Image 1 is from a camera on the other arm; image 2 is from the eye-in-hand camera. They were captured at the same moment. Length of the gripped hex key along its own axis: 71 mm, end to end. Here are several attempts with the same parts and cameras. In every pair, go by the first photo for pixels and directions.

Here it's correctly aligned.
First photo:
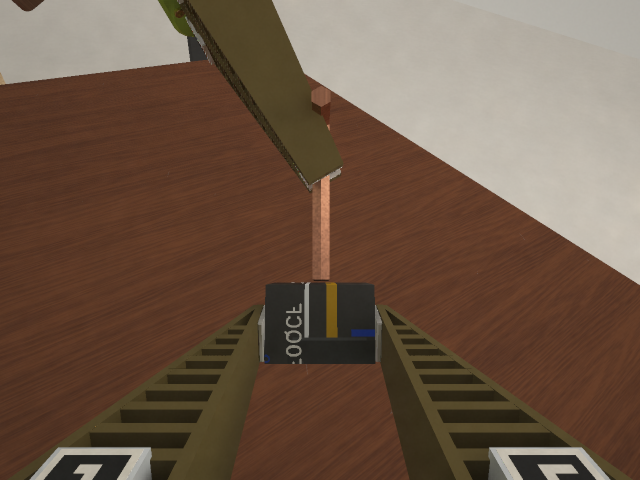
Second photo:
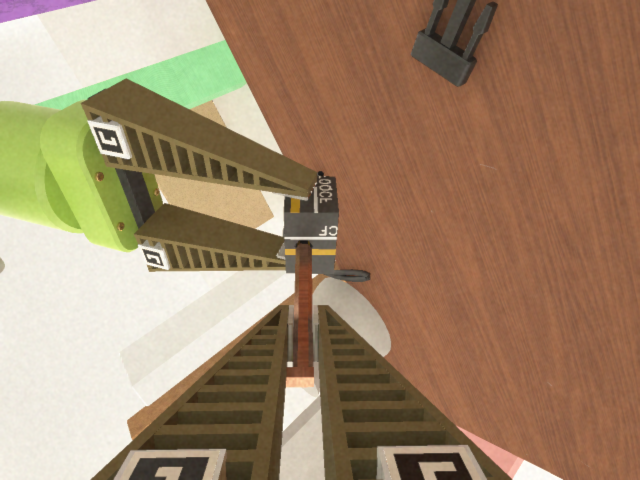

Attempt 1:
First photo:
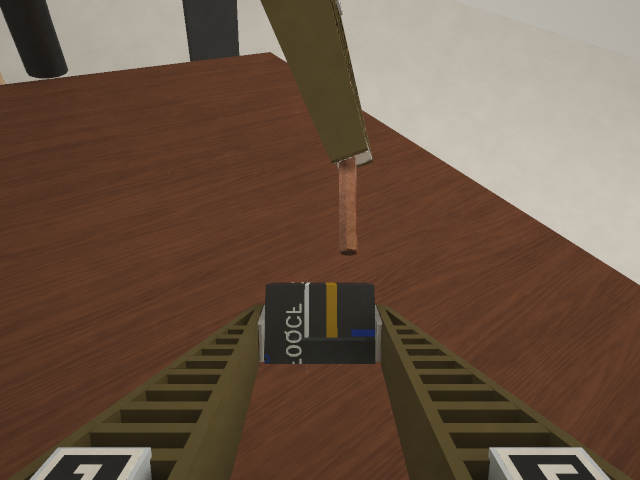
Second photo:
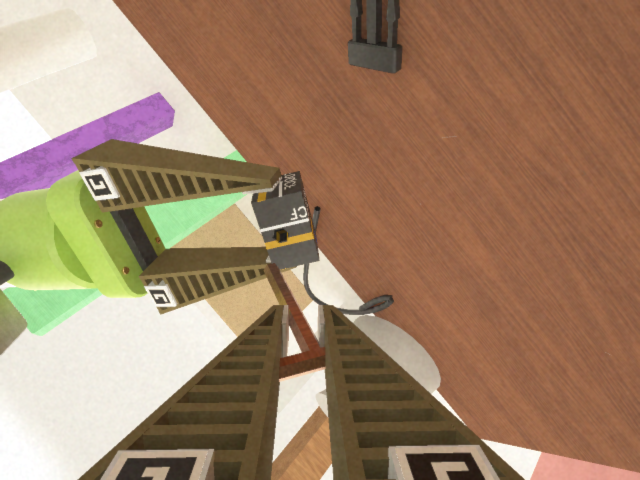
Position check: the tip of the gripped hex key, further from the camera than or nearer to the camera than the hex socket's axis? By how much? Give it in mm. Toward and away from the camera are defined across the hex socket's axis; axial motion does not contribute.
Nearer, 7.5 mm
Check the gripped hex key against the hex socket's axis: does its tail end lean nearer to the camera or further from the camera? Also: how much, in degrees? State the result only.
Further, 16.6 deg
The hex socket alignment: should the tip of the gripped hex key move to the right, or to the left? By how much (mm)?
Left, 11.0 mm
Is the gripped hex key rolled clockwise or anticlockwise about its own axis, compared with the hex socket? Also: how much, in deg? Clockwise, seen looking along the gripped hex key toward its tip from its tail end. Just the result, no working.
Clockwise, 13.7 deg
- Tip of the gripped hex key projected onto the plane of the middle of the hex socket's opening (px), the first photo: [348, 284]
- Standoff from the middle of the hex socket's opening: 12.2 mm

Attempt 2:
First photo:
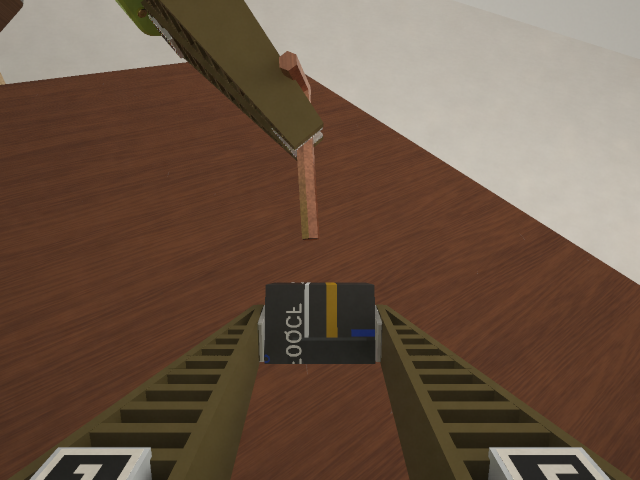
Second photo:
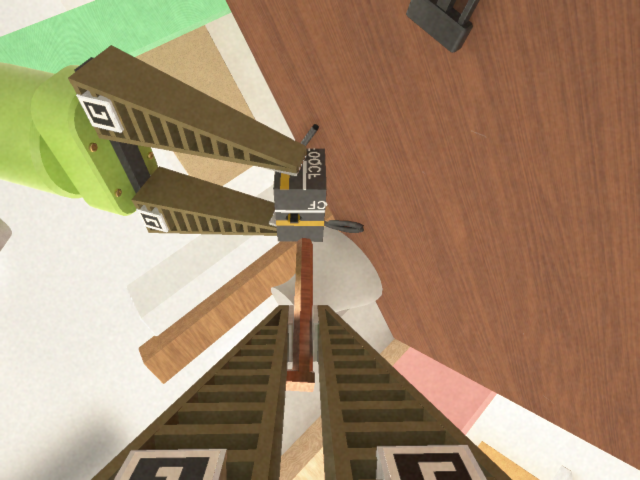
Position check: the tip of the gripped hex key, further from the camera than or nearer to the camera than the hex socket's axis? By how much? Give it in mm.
Further, 5.8 mm
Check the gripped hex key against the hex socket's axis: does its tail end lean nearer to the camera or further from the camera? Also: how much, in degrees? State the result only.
Nearer, 0.5 deg
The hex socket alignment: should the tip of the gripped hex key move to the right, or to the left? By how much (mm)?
Right, 4.2 mm
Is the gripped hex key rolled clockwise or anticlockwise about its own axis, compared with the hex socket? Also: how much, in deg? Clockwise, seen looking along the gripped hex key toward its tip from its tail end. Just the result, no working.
Clockwise, 10.0 deg
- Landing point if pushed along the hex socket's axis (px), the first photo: [310, 283]
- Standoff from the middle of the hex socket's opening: 18.6 mm

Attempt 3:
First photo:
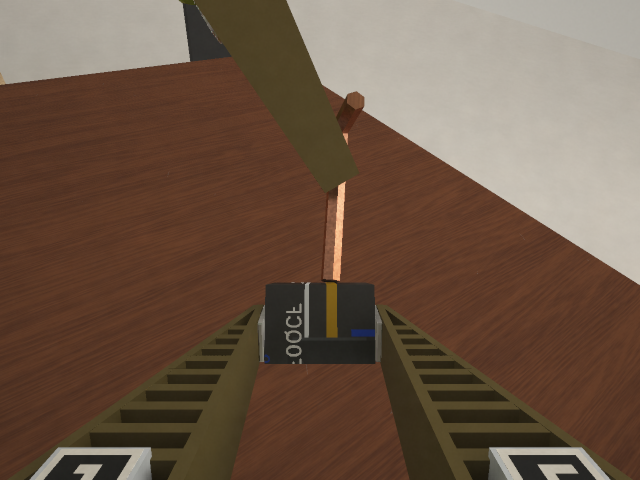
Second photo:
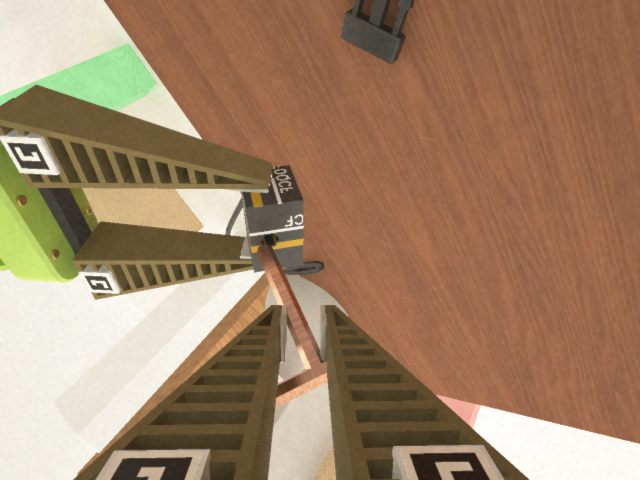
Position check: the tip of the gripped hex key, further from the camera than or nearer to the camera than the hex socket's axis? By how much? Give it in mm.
Nearer, 3.5 mm
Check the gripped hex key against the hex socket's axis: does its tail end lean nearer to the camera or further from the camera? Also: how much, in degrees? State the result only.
Further, 8.5 deg
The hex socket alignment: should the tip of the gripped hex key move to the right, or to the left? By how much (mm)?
Left, 3.7 mm
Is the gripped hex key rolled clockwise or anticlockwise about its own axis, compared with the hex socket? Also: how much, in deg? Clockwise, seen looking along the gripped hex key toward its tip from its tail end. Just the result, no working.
Anticlockwise, 12.4 deg
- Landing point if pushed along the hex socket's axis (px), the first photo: [330, 284]
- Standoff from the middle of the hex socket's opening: 1.0 mm

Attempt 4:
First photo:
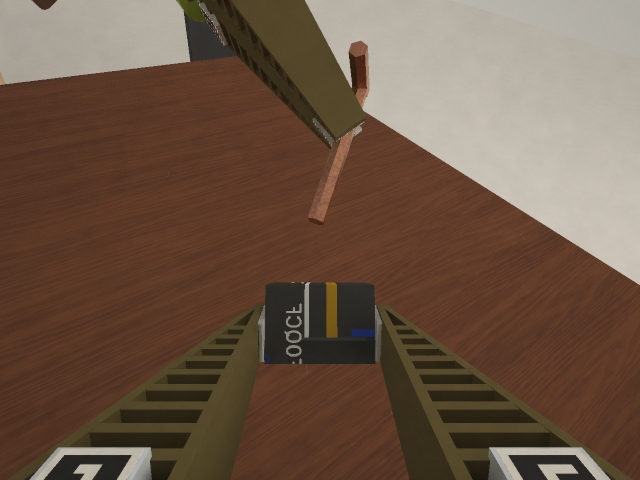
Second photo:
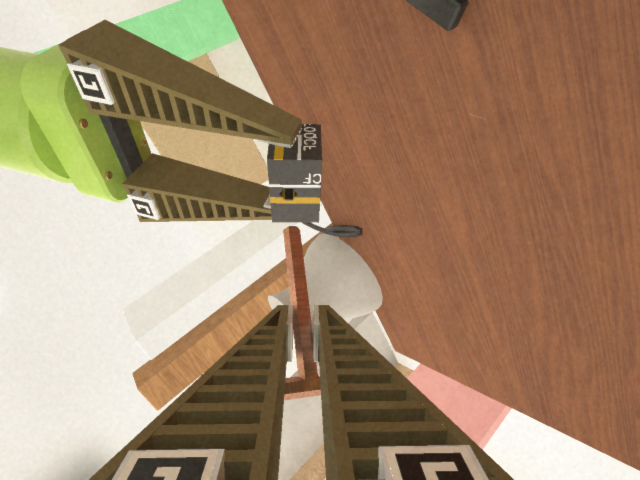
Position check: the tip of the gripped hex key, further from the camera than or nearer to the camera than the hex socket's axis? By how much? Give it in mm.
Further, 2.2 mm
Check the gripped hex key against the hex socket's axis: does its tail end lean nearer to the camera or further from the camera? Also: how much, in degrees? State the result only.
Further, 7.2 deg
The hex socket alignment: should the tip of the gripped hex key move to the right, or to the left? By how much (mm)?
Right, 2.3 mm
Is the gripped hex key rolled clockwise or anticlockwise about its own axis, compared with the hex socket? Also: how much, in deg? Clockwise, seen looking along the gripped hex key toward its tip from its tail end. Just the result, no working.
Clockwise, 10.2 deg
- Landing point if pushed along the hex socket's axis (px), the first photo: [315, 283]
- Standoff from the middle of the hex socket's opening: 25.7 mm
